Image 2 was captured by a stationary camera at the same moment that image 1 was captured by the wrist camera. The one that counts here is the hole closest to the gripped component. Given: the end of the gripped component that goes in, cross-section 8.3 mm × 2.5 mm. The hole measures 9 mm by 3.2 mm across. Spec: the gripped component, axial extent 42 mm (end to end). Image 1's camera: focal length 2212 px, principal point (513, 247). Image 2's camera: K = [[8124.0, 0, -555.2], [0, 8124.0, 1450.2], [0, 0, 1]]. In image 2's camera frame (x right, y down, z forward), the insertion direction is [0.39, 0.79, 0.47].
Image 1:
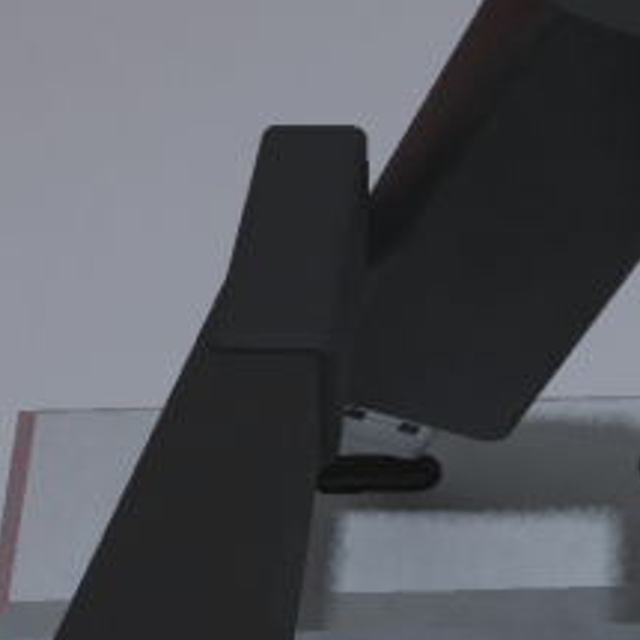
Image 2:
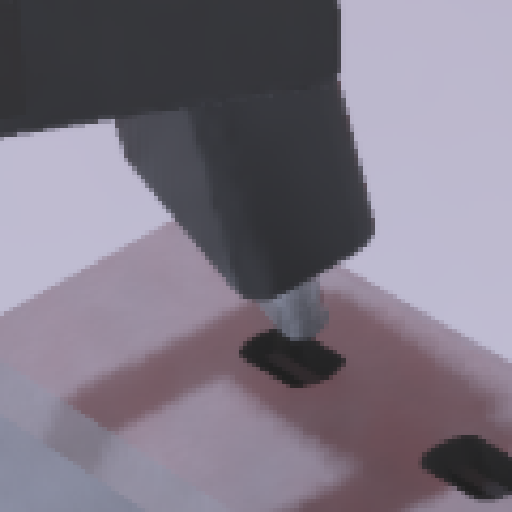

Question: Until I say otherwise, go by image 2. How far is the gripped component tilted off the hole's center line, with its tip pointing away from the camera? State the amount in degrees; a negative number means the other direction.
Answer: 24
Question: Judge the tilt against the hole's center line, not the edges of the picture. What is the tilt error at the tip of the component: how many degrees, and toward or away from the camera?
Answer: 24° away from the camera
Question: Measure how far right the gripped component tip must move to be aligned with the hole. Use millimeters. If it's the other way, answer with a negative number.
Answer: -1
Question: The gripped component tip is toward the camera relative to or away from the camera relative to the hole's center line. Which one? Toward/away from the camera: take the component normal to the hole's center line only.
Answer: away
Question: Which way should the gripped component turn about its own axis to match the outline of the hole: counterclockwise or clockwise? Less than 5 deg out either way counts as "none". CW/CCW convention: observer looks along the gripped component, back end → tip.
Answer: none
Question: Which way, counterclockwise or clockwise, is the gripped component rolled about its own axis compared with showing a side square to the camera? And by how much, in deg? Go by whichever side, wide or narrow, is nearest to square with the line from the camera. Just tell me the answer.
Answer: counterclockwise, 18 deg
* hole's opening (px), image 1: (374, 473)
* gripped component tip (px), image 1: (364, 433)
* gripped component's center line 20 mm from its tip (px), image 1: (487, 250)
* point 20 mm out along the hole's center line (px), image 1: (358, 270)
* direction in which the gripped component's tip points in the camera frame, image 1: [-0.41, 0.60, 0.69]
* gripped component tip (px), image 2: (276, 290)
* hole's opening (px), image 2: (291, 356)
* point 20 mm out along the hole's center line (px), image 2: (152, 9)
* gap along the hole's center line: 3 mm
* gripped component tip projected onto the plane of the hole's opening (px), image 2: (299, 347)
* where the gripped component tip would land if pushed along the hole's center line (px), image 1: (367, 465)
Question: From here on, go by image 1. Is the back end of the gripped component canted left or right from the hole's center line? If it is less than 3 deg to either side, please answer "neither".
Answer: right
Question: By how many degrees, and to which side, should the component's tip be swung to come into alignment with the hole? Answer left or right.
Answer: 24 degrees, right
